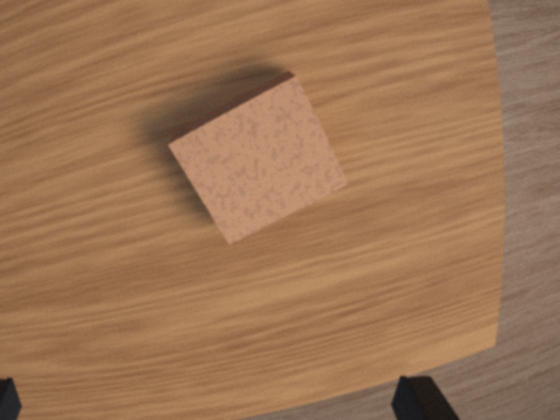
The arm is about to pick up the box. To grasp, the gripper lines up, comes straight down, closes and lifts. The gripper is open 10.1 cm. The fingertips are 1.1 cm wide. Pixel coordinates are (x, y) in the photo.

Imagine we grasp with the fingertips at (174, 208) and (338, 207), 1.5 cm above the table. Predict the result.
It slips out as the fingers close.
